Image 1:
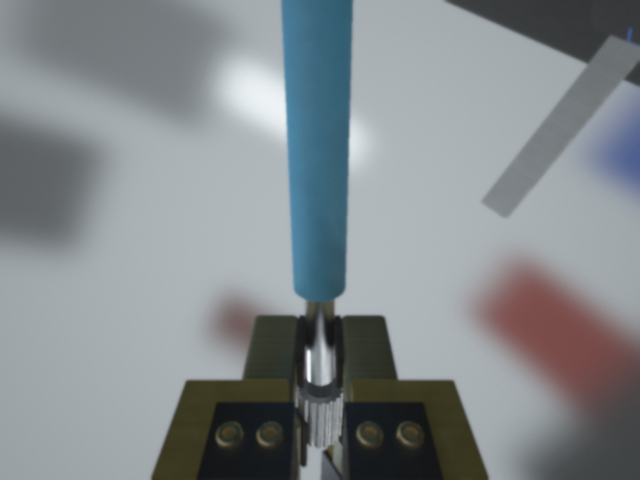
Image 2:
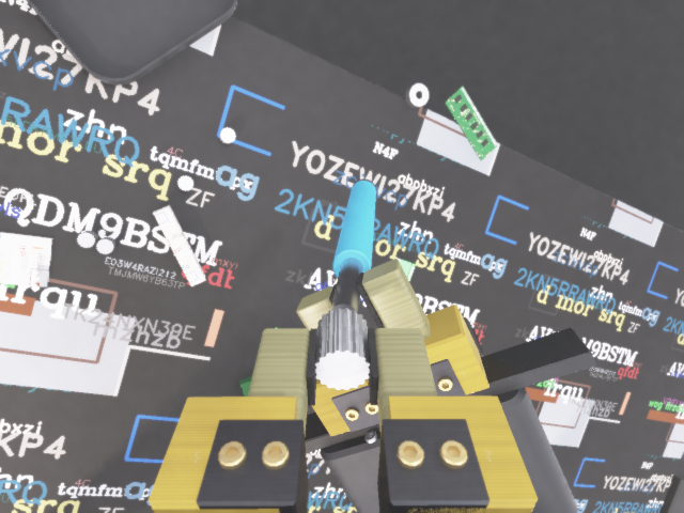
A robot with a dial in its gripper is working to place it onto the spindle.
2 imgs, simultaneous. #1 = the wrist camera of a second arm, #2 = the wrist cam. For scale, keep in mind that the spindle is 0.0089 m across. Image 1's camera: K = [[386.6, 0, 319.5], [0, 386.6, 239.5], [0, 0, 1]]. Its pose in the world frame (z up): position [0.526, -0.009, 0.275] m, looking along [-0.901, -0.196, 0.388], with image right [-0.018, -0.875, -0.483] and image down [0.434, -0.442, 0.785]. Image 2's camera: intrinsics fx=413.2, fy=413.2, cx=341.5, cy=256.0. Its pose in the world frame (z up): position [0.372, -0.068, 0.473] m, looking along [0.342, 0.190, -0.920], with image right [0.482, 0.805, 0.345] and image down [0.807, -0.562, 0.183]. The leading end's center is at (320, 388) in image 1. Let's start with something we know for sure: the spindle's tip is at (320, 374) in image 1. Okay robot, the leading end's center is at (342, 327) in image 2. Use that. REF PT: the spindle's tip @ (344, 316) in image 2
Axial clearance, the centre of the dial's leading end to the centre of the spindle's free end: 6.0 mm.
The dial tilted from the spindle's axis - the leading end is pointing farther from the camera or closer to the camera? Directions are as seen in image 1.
Farther
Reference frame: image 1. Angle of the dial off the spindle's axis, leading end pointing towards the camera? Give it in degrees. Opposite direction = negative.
-8
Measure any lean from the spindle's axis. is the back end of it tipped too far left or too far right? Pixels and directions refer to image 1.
left
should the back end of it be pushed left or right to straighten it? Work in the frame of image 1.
right
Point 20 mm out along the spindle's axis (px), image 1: (320, 418)
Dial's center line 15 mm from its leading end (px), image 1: (319, 425)
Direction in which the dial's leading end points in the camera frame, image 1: [0.03, -0.95, -0.31]
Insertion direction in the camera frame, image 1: [-0.01, -0.90, -0.43]
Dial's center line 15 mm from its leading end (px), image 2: (342, 364)
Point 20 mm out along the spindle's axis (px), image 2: (337, 357)
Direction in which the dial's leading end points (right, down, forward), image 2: [0.00, -0.53, 0.85]
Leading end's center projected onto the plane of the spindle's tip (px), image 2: (344, 316)
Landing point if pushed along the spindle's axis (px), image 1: (320, 374)
